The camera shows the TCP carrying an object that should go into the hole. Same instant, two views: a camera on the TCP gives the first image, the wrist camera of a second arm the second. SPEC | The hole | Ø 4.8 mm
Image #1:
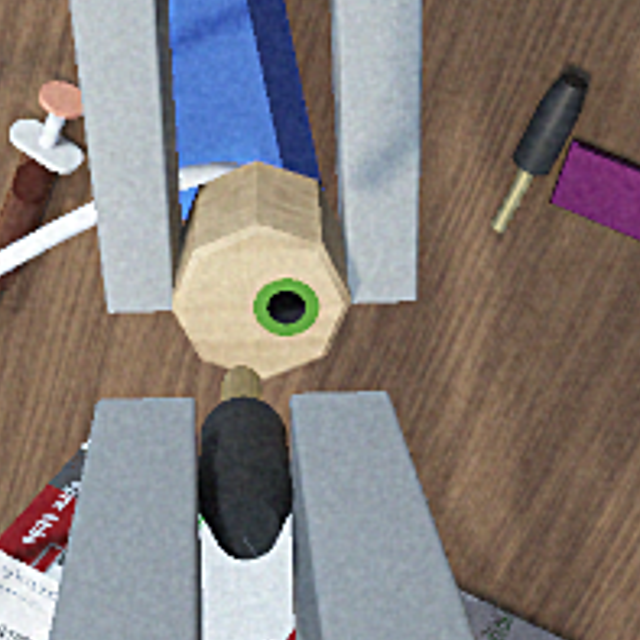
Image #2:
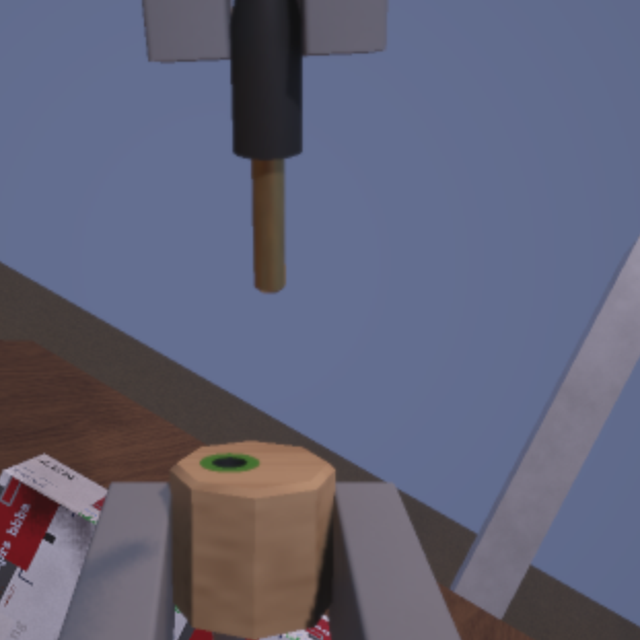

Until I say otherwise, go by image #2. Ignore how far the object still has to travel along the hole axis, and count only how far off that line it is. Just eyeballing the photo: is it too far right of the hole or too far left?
It's too far right.
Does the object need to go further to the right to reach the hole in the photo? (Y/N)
N
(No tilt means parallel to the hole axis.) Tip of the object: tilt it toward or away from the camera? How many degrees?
Toward, 16°
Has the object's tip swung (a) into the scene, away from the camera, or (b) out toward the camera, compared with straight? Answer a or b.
a
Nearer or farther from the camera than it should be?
nearer
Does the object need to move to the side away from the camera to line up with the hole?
Yes
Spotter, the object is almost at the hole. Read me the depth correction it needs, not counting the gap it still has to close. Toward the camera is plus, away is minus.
-5 mm
